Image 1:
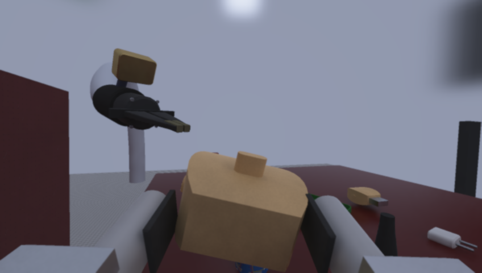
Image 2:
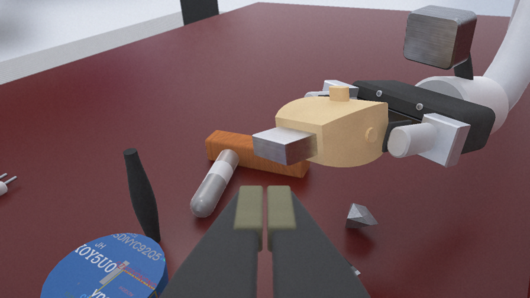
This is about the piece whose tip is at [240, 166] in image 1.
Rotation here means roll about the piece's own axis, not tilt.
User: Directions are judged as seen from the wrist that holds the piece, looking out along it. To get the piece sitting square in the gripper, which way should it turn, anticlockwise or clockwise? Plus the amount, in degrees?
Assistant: 12° anticlockwise

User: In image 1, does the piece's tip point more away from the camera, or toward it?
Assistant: away

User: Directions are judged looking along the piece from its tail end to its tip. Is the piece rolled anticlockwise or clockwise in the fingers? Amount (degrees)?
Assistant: 12° clockwise

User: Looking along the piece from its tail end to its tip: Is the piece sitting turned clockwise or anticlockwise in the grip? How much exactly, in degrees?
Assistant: 12° clockwise

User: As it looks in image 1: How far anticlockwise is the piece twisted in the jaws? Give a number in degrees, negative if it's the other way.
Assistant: -12
